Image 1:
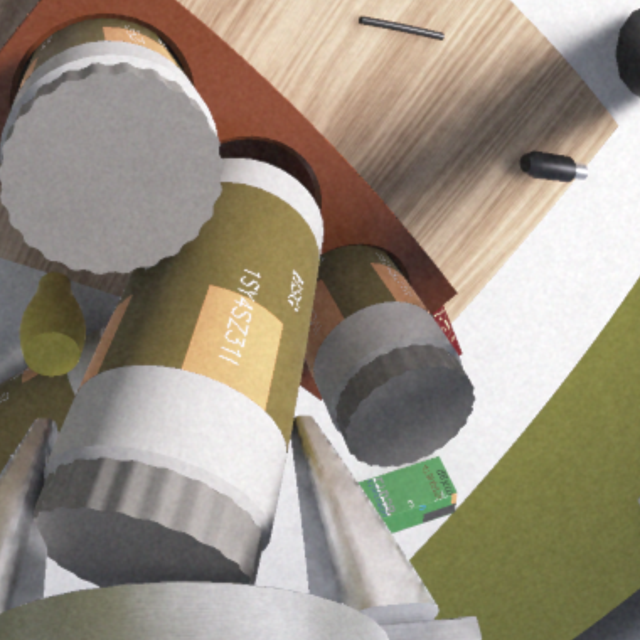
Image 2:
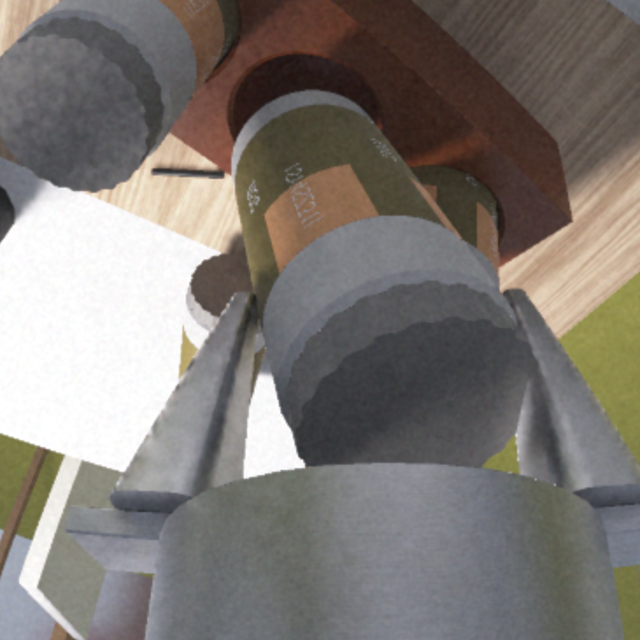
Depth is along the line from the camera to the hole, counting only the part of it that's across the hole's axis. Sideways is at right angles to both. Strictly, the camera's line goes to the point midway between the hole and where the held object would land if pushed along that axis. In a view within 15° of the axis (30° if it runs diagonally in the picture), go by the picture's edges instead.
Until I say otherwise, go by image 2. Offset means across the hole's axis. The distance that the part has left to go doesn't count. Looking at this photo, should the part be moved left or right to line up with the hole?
It should be moved left.
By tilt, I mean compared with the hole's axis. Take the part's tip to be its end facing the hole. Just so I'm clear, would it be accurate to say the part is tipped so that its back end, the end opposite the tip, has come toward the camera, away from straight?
Yes
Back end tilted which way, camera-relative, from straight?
Toward the camera.
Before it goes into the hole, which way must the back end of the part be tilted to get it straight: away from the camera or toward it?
The back end must be tilted 17.1° away from the camera.
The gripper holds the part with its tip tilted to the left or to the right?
The tip is tilted to the left.
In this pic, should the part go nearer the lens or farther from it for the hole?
Nearer
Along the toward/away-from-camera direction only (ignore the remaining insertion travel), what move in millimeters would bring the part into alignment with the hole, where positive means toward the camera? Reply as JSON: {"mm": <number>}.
{"mm": 3}
